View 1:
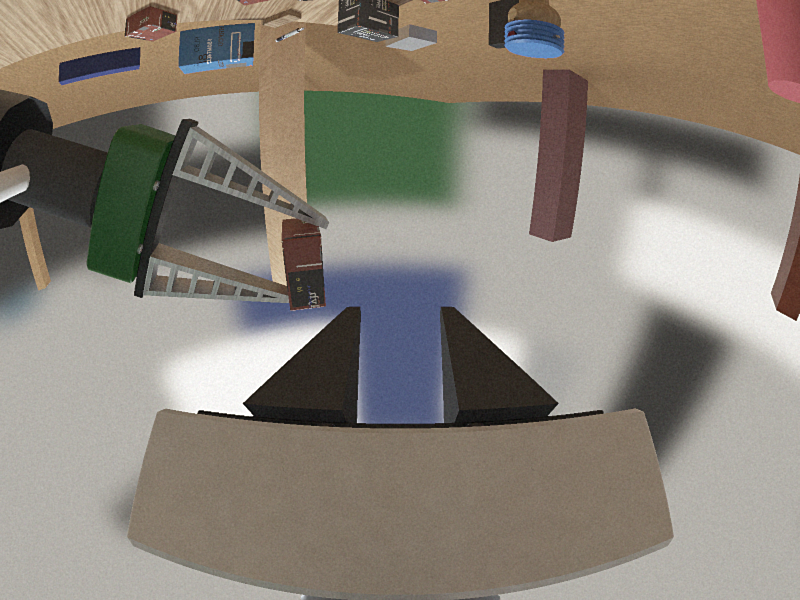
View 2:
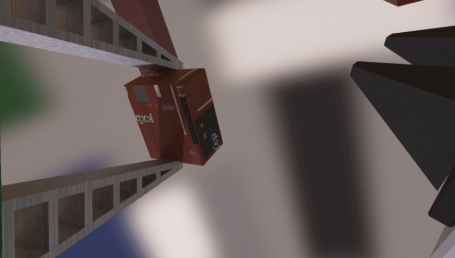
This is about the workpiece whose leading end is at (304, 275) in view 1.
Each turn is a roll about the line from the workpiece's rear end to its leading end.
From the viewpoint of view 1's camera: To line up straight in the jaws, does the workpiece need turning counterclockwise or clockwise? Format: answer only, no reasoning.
Clockwise
